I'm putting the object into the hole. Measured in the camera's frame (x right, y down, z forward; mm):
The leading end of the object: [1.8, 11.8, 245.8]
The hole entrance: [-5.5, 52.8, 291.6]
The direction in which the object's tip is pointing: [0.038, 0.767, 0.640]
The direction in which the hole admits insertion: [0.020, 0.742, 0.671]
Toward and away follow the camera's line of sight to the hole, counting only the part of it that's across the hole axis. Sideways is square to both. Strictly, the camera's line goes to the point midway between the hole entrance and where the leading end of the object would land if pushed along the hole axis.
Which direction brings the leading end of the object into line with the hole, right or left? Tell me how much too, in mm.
left, 8.3 mm

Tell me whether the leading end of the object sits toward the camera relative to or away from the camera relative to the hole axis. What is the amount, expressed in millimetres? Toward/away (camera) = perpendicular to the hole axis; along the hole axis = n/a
toward, 6.7 mm

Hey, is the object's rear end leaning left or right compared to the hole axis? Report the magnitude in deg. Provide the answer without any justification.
left, 1°

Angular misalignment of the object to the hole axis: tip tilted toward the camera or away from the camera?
toward
